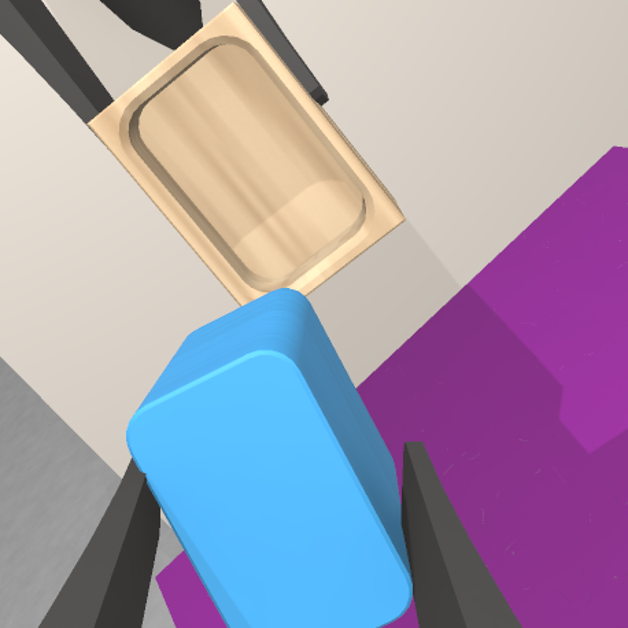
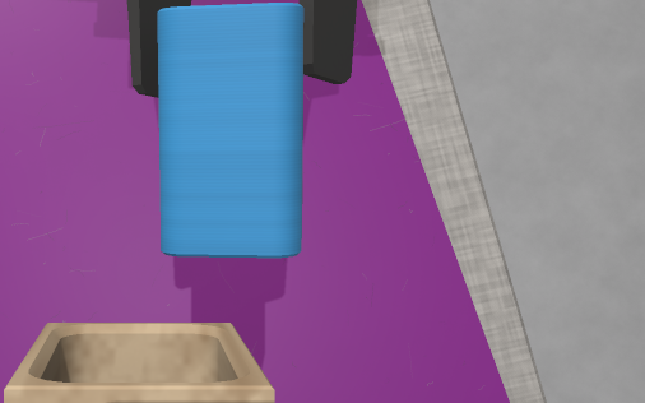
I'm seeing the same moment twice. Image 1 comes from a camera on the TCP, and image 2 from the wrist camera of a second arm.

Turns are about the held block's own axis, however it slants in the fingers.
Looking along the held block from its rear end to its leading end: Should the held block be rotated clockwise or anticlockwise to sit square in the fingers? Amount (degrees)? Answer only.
28 degrees clockwise
